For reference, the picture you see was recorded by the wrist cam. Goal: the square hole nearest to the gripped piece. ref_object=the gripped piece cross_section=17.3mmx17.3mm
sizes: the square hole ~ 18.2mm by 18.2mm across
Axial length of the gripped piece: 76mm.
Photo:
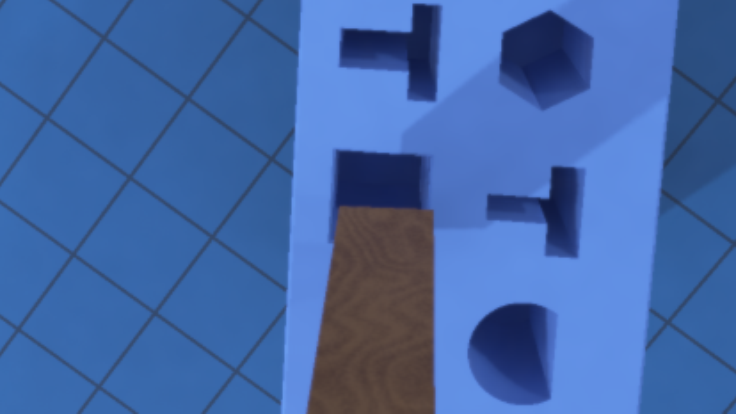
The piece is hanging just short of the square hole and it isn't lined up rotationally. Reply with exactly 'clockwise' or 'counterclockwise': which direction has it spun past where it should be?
counterclockwise

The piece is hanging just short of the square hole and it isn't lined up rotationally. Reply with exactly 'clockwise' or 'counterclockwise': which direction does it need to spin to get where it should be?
clockwise

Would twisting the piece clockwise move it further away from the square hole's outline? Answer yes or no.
No

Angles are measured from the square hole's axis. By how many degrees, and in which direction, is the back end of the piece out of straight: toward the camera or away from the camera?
6.8°, away from the camera

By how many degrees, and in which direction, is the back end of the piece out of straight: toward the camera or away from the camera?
6.8°, away from the camera

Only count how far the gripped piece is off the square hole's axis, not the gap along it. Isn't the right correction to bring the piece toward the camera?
Yes

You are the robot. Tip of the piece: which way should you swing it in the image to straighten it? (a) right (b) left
b

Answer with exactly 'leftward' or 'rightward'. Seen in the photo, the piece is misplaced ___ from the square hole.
rightward

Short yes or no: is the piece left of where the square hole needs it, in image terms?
No
